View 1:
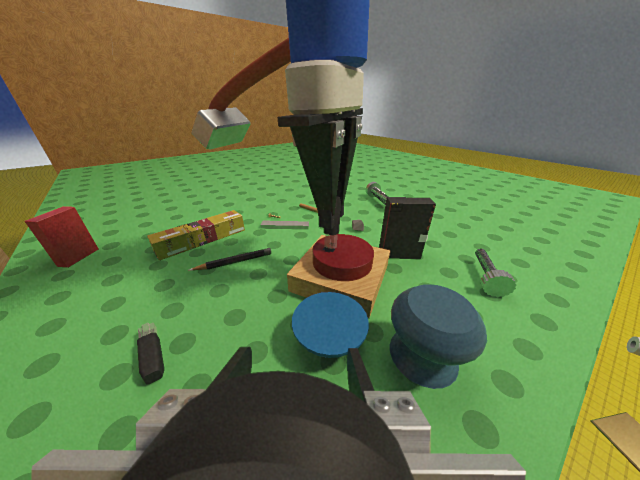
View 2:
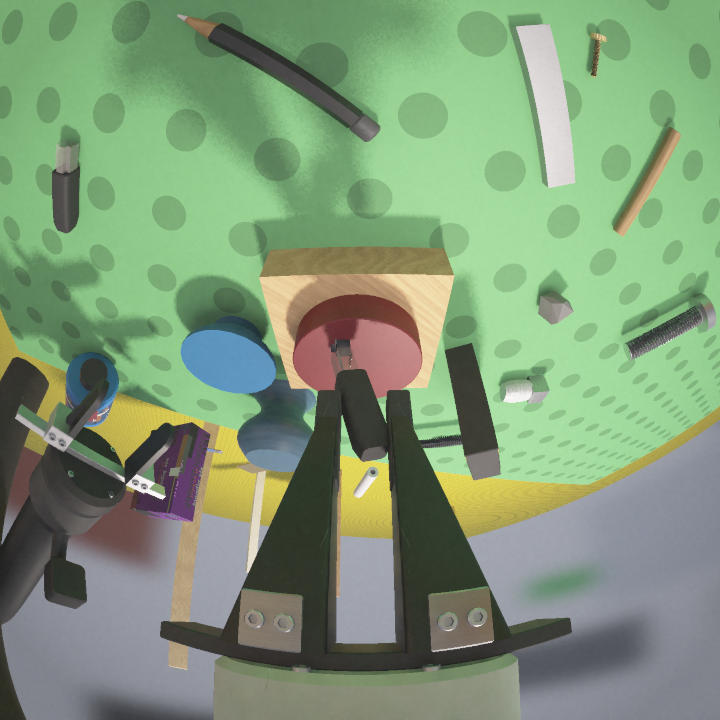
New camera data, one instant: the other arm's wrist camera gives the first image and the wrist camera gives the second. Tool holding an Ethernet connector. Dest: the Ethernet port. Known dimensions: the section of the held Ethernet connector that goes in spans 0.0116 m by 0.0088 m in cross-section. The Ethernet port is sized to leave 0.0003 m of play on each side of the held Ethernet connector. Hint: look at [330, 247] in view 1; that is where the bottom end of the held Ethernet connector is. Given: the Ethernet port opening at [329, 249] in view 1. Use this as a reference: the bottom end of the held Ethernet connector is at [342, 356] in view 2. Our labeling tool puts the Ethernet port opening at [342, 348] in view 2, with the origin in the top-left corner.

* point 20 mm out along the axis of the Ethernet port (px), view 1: [329, 233]
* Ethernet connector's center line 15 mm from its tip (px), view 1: [331, 233]
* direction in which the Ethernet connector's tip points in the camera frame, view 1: [-0.05, 0.96, 0.27]
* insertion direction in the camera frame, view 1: [0.00, 0.85, 0.52]
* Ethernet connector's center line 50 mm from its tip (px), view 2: [372, 446]
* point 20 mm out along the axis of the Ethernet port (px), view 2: [341, 382]
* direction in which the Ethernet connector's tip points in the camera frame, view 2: [-0.28, -0.69, 0.67]
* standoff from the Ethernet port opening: 3.4 mm
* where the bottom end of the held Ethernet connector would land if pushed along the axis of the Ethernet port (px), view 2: [342, 350]
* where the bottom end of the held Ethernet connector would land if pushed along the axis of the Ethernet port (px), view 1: [330, 249]
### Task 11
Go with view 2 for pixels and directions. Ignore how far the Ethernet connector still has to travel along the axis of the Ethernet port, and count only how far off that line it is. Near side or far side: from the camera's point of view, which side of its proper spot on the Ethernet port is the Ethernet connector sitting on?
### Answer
Far side
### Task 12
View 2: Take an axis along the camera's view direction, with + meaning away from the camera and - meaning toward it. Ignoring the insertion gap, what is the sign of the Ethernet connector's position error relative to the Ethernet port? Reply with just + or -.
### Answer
+
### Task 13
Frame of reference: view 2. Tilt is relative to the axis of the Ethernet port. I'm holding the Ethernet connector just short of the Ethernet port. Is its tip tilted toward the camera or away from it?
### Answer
Away from the camera.
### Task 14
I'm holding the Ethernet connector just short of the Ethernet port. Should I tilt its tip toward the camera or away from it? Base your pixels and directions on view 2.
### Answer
Toward the camera.
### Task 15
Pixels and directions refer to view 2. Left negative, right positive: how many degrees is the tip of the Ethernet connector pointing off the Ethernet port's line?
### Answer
-15.0°
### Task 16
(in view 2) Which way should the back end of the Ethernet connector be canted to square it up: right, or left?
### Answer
It should be canted left.
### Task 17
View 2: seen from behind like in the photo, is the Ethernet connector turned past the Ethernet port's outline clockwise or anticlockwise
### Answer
clockwise
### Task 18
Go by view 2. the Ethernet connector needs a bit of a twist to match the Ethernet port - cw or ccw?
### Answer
ccw
